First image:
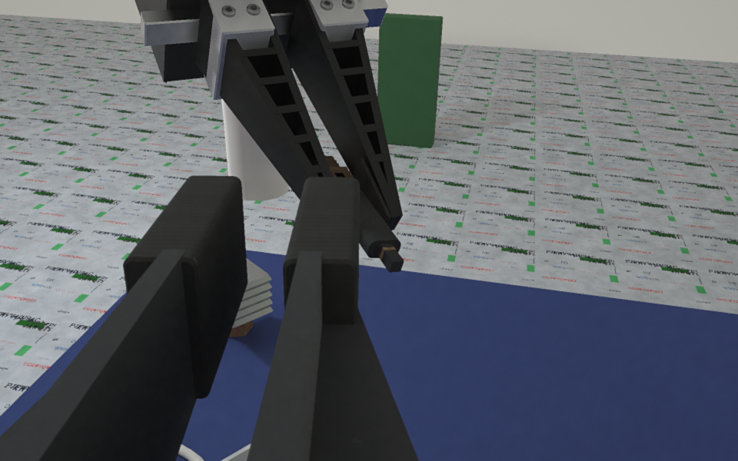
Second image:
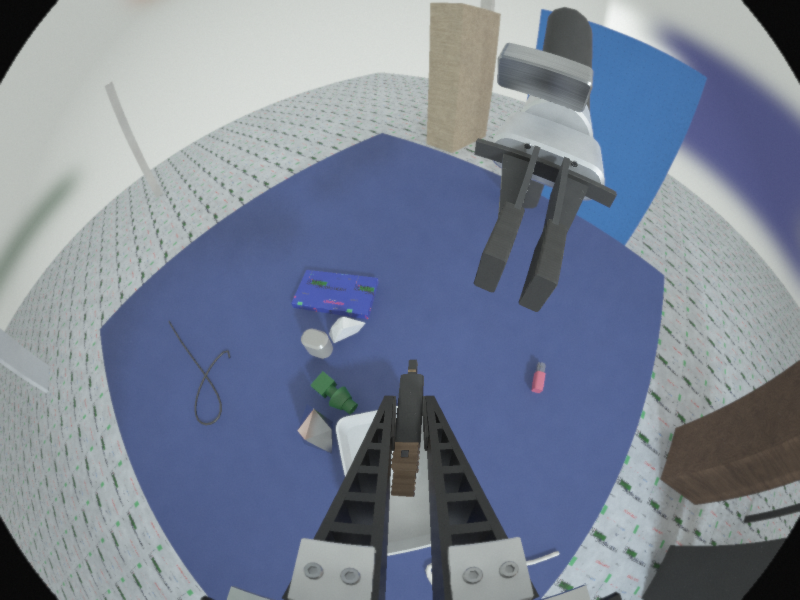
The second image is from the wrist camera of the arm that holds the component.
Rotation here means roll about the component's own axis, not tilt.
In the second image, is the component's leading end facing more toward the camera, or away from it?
away
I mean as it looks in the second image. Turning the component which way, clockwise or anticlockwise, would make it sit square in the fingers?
clockwise
